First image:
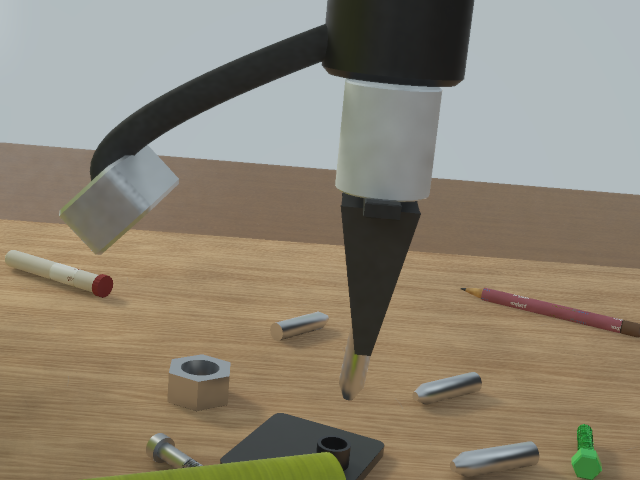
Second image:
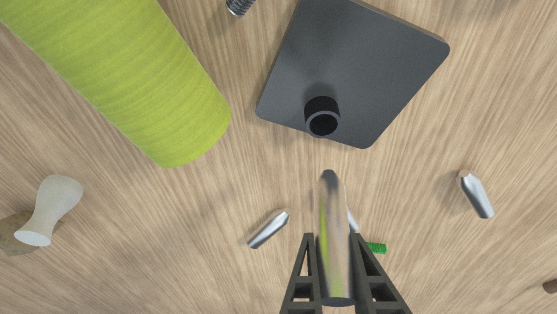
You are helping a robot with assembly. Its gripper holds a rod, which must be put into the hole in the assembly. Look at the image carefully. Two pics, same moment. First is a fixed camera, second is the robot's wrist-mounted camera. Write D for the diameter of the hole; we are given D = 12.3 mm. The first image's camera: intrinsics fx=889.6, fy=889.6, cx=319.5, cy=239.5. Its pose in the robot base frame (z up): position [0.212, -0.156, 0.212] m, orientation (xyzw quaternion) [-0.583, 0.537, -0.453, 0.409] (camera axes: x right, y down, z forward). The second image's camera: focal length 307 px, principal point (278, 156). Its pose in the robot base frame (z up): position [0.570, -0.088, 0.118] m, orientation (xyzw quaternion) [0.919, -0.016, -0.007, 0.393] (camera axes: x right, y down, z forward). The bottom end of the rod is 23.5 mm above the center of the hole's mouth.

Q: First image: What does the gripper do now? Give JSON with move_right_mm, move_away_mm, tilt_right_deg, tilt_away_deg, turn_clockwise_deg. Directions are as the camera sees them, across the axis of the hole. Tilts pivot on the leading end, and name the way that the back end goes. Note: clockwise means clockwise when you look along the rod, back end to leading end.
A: {"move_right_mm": -4.3, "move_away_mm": 0.0, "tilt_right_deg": -6, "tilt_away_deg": 2, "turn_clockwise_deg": 0}
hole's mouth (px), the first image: (334, 443)
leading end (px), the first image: (348, 397)
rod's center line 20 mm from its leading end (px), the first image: (356, 358)
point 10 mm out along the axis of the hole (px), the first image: (336, 423)
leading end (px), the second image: (328, 173)
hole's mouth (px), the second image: (323, 125)
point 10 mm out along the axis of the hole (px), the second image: (325, 141)
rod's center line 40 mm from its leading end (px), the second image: (335, 279)
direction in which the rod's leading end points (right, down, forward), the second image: [0.05, -0.79, 0.62]
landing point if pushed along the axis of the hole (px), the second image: (322, 132)
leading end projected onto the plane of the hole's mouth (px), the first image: (343, 444)
